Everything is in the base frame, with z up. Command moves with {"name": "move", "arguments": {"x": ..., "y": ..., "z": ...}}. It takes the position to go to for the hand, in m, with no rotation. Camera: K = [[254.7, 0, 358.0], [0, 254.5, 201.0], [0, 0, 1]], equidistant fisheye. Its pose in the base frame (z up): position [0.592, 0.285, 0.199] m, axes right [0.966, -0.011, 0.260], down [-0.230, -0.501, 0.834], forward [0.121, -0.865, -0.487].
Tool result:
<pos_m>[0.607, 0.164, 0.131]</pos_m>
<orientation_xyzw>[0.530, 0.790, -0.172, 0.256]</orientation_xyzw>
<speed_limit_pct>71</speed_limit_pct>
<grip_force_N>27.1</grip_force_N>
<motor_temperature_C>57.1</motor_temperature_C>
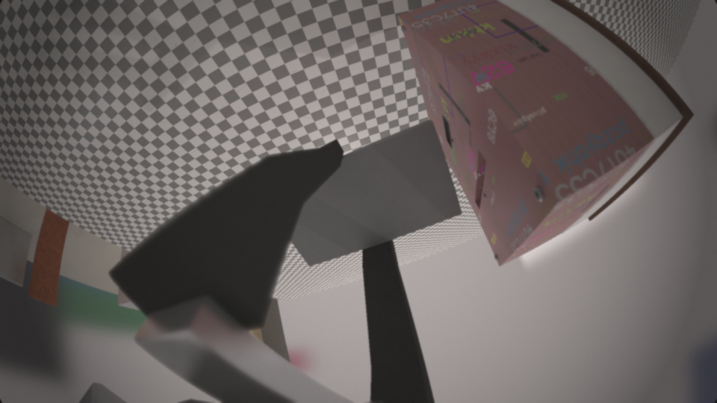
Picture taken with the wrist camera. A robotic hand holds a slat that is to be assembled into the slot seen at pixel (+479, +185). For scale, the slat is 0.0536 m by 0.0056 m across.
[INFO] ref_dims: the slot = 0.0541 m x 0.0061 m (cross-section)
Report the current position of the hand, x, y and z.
[0.607, 0.164, 0.131]

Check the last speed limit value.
71%
